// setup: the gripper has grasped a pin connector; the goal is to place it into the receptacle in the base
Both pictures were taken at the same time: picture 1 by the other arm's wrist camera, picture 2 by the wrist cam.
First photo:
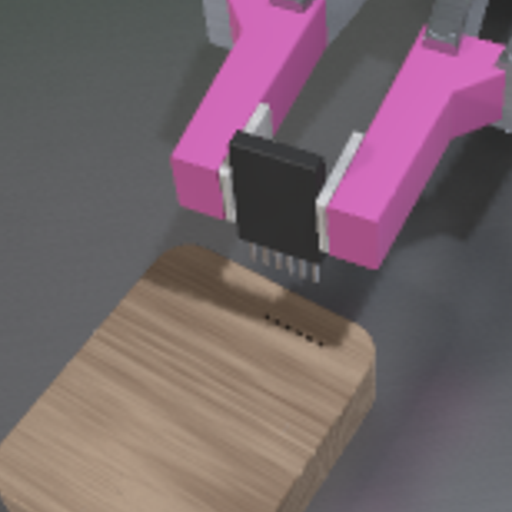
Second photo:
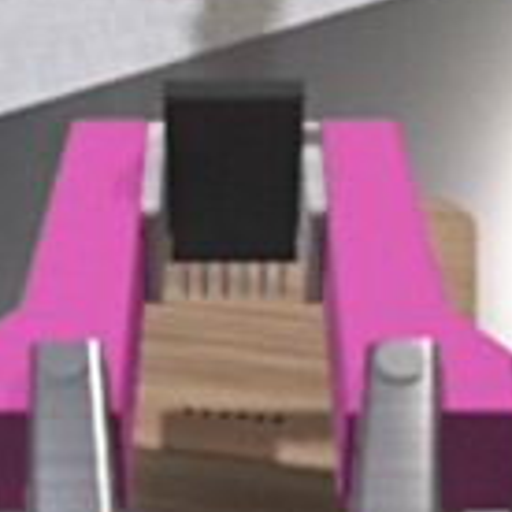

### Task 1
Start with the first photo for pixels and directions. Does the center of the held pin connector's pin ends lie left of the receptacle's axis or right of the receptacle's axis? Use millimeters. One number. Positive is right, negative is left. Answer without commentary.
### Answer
-0.5

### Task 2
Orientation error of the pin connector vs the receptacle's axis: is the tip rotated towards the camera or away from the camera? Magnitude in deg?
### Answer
Towards, 2.2 deg
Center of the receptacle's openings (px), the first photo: (294, 329)
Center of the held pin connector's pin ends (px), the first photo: (285, 269)
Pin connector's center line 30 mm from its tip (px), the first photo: (276, 162)
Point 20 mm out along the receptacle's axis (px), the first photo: (287, 273)
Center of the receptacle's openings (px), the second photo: (233, 414)
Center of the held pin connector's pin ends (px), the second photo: (233, 294)
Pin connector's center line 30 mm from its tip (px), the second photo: (233, 110)
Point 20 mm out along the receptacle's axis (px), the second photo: (232, 310)
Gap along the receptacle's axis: 22.2 mm
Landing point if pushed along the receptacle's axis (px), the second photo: (233, 410)
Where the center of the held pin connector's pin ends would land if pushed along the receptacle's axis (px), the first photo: (292, 332)

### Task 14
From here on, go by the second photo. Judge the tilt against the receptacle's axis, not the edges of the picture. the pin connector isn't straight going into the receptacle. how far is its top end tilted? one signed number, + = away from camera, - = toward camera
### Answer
-2.5°

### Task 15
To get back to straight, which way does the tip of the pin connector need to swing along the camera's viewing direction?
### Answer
Toward the camera
